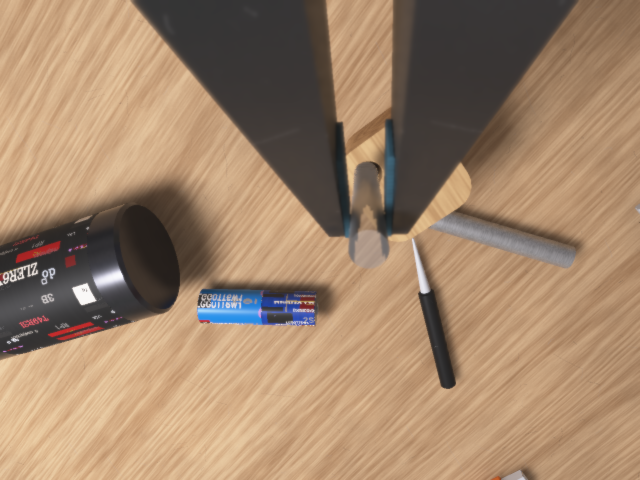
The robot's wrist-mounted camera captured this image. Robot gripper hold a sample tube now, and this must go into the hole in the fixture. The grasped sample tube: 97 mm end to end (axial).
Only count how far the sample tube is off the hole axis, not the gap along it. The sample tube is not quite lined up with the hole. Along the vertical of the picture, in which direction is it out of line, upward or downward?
Upward
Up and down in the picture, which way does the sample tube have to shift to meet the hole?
Down
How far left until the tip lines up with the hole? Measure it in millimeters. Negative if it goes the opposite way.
-1.7
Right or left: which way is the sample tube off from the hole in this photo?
It's off to the left.
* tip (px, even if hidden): (365, 173)
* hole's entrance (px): (369, 174)
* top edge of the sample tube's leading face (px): (366, 162)
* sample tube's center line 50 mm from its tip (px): (367, 202)
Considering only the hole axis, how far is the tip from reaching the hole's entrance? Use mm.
Unclear from nearly end-on: roughly 0 to 16 mm. A side view would settle it.
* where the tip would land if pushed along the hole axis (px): (365, 167)
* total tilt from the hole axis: 0°
